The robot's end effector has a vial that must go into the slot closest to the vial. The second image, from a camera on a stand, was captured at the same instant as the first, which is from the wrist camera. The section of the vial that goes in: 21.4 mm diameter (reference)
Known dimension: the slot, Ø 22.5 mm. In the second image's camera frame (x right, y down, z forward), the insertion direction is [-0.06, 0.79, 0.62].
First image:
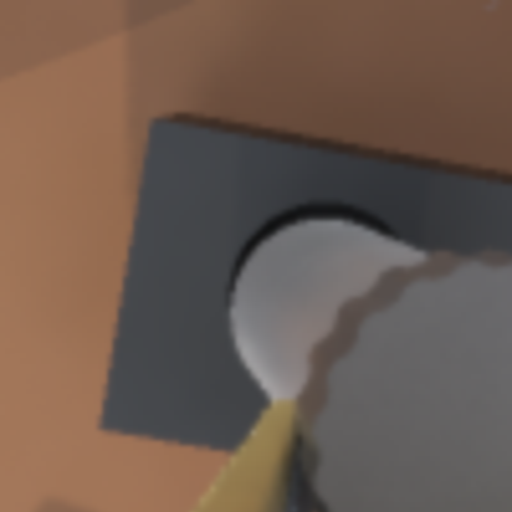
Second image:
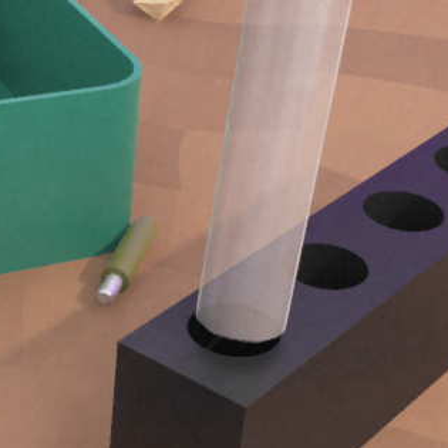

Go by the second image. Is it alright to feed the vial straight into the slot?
No. Tilt the vial's tail end 2° left and 7° closer to the camera, pivoting on its leading end. Move the vial 1 mm left and 1 mm farther from the camera. Then guide it straight in.

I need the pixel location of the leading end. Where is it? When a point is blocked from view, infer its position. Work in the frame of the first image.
(324, 312)

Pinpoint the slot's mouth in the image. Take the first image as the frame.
(325, 298)

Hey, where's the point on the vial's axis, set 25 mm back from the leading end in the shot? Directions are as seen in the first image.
(352, 334)

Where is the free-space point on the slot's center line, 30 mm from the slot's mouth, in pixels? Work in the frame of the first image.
(322, 325)

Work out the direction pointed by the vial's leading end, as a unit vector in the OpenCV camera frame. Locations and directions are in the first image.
[-0.21, -0.11, 0.97]

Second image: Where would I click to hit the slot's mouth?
(234, 329)

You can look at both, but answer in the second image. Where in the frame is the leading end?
(240, 322)

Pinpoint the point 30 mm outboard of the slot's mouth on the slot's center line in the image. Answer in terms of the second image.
(249, 218)

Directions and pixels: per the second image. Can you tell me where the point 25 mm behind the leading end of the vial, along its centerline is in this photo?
(258, 224)

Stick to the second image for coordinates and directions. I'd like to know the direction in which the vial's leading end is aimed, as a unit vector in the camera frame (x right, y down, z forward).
[-0.12, 0.85, 0.52]

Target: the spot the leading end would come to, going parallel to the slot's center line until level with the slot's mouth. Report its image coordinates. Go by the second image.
(238, 331)

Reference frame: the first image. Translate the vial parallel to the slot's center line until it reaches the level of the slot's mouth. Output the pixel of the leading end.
(324, 310)
